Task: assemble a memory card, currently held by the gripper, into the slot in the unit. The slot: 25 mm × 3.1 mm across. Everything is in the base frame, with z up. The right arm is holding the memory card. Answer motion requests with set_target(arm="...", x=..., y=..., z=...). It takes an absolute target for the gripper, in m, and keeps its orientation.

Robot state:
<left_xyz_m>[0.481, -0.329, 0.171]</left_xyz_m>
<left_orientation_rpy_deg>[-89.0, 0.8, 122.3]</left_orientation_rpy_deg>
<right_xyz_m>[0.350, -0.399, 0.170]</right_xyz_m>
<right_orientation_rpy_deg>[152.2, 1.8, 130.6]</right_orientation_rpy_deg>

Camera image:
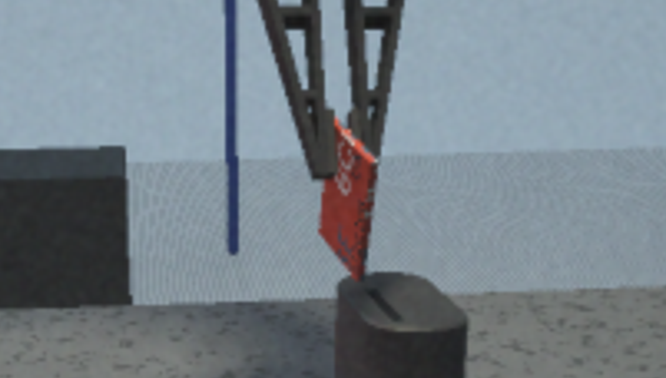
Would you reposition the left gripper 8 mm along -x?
set_target(arm="left", x=0.473, y=-0.329, z=0.171)
